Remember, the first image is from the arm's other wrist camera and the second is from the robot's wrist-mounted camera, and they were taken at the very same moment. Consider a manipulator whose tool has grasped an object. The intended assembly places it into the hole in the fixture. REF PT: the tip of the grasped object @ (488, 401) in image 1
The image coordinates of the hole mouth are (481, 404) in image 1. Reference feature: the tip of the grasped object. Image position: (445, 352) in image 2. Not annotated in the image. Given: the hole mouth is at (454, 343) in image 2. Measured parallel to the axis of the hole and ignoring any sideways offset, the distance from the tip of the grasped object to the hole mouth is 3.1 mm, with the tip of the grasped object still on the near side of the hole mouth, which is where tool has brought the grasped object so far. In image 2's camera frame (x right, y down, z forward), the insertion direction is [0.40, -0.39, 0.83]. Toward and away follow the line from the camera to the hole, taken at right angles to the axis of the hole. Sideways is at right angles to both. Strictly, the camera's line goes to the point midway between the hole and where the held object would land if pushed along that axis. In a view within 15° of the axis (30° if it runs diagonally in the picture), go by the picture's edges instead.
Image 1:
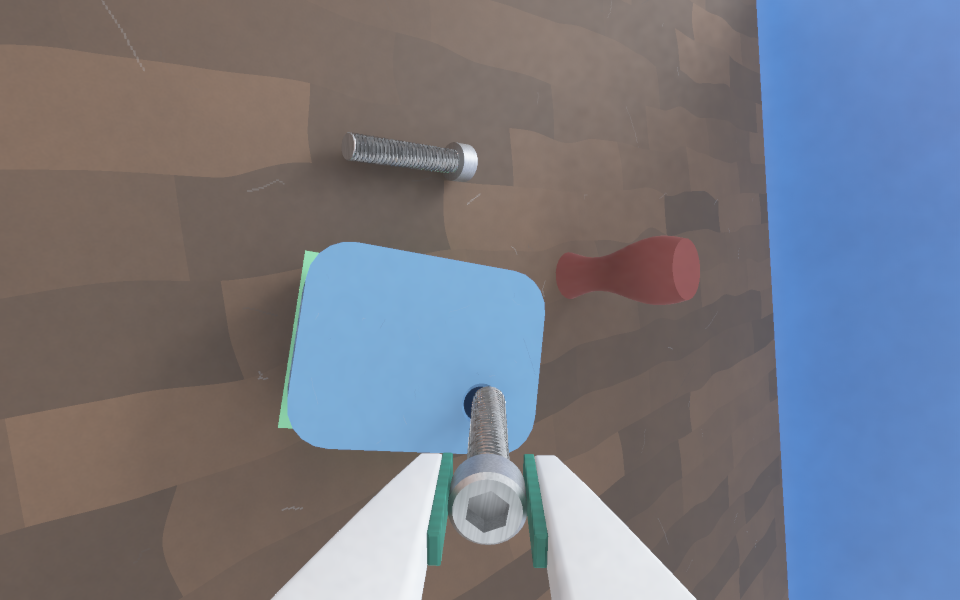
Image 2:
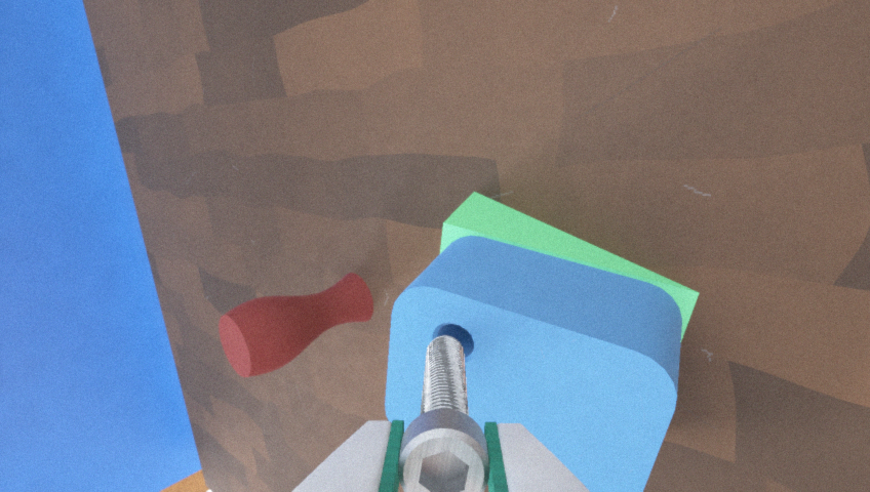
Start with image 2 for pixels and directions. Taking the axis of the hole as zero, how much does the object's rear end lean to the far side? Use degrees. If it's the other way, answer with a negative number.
-24
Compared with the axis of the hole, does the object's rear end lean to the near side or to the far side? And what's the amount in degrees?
near side, 24°
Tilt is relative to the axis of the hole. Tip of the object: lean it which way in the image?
Right
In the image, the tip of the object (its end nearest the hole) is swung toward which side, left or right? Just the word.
left
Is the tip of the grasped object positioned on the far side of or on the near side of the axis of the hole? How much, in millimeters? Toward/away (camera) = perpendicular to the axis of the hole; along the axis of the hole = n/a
far side, 1.8 mm
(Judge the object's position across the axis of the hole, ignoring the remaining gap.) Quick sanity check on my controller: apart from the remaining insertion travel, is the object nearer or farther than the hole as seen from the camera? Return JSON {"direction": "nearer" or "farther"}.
{"direction": "farther"}
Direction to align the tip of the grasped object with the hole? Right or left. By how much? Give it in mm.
right, 0.5 mm
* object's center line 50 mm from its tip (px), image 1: (487, 494)
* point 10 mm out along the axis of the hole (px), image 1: (493, 408)
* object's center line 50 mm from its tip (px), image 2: (443, 455)
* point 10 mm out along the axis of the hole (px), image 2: (439, 364)
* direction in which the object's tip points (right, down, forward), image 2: [0.02, -0.18, 0.98]
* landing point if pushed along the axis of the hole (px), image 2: (449, 346)
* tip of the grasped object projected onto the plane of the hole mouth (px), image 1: (485, 399)
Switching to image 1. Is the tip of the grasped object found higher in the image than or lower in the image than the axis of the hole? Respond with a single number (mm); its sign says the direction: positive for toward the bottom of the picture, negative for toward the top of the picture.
-1.7
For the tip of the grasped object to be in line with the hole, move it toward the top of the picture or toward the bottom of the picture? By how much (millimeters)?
down, 1.7 mm
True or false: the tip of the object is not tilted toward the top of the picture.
False
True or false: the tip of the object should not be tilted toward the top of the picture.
True
